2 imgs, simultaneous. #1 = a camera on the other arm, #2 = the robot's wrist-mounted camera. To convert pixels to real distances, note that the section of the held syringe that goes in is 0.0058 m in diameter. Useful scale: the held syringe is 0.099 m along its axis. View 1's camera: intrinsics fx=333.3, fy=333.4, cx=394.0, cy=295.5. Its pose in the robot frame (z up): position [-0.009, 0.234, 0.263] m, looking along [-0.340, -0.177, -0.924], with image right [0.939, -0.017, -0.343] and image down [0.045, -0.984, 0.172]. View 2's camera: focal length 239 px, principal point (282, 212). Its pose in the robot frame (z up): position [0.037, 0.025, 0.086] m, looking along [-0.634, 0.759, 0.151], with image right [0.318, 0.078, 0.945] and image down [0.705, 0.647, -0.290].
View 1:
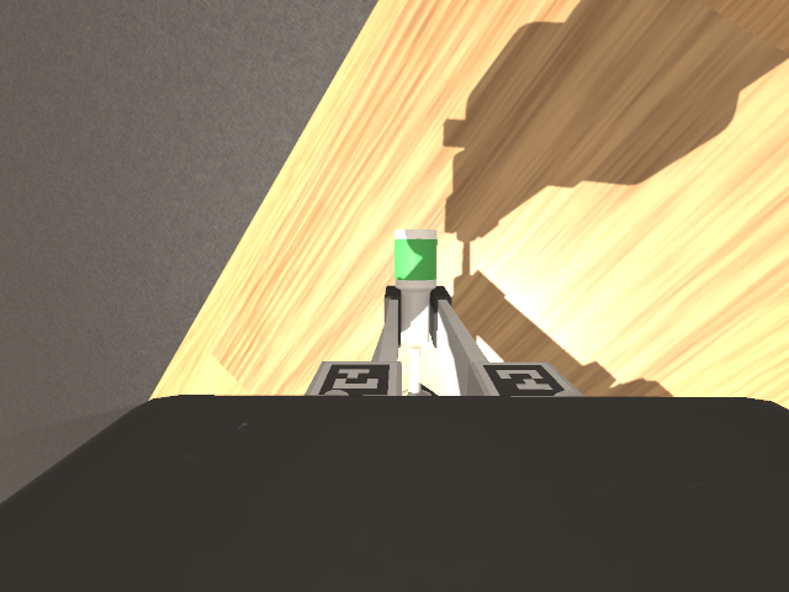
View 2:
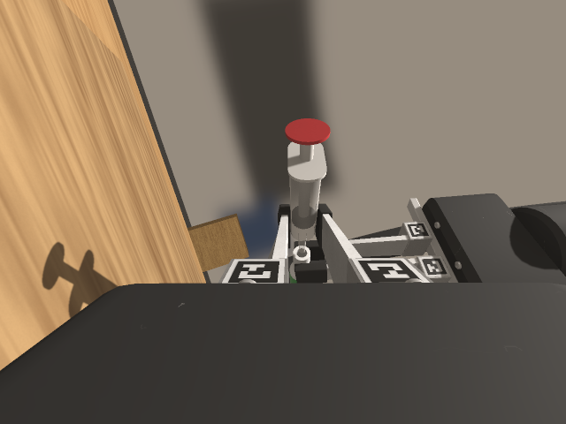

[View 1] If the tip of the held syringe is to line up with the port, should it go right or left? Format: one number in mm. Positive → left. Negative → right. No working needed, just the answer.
0.0

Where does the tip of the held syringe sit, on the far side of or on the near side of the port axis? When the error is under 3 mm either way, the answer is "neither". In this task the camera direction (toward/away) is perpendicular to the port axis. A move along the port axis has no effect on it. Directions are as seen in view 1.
neither

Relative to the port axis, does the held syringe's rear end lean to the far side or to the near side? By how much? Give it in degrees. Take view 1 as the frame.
0°

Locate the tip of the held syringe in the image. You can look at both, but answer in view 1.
(415, 347)

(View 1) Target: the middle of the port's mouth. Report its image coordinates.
(415, 340)

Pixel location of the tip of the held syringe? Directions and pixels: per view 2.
(301, 250)

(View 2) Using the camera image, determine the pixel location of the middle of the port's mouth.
(301, 252)

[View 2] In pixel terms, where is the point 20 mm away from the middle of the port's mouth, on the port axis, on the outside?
(302, 237)

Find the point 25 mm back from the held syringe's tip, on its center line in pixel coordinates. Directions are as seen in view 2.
(302, 230)

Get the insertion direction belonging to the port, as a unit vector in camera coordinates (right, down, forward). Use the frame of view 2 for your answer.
[0.03, 0.66, 0.75]

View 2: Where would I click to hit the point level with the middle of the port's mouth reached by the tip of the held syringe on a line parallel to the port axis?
(301, 252)

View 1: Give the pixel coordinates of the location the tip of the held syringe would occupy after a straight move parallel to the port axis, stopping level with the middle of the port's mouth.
(415, 340)
